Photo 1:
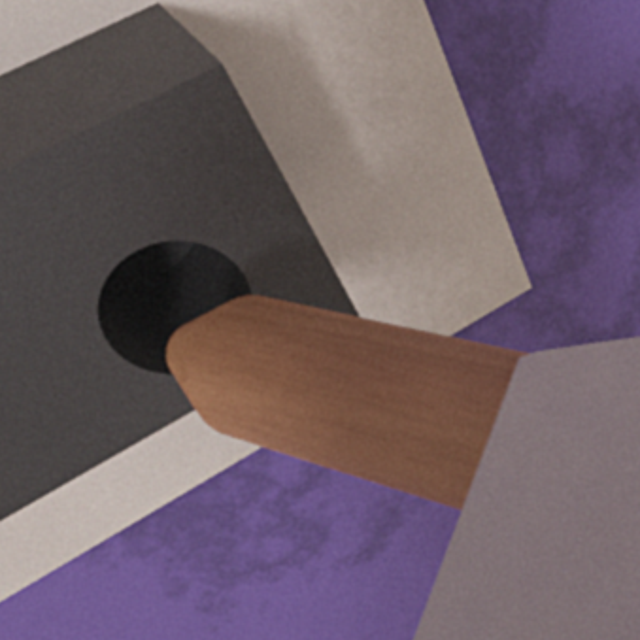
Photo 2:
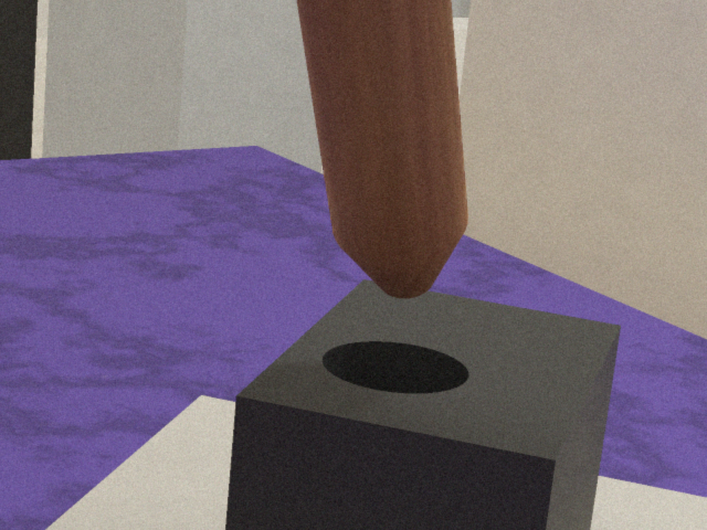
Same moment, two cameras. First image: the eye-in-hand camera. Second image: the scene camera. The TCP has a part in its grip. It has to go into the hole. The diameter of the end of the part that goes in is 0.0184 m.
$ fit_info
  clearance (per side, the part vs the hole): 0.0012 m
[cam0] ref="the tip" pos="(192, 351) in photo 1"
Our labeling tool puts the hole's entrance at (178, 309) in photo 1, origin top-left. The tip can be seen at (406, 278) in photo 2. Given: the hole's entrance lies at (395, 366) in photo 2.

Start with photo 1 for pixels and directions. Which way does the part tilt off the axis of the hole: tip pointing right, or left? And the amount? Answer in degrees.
29° left
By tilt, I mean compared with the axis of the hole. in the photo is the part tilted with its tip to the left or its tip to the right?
left
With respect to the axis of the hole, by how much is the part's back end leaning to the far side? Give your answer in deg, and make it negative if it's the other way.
-1
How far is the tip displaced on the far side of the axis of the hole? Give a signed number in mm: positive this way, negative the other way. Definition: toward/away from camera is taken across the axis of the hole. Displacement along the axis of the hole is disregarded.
0
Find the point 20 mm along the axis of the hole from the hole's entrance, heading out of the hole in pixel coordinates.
(210, 373)
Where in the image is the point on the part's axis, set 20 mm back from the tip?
(299, 380)
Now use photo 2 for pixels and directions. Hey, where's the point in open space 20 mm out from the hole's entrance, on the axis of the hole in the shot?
(410, 229)
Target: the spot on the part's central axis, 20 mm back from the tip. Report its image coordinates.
(393, 169)
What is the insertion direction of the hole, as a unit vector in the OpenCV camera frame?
[-0.10, 0.95, 0.29]
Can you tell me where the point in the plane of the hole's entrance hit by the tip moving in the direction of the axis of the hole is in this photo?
(397, 364)
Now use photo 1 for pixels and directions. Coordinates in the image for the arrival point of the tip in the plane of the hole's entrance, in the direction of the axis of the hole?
(172, 312)
